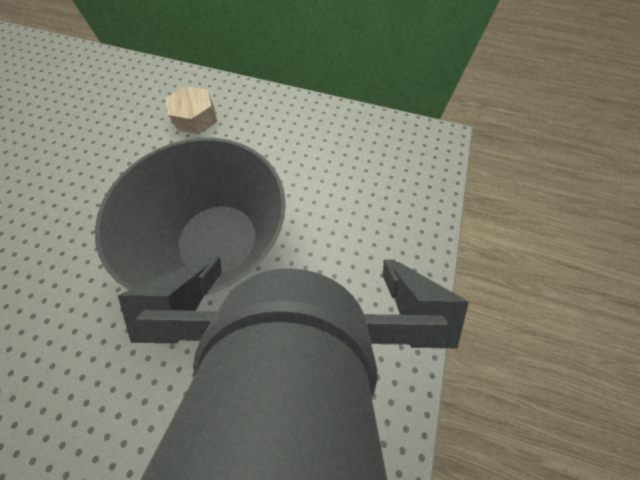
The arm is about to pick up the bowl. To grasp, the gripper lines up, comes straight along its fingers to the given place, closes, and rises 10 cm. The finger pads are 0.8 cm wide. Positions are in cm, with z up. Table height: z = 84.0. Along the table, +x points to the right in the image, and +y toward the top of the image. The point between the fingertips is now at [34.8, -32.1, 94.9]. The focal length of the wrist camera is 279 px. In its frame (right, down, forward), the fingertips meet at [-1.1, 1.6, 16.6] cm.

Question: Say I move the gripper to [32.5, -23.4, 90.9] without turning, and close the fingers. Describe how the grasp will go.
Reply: It slips out of the fingers as they lift.
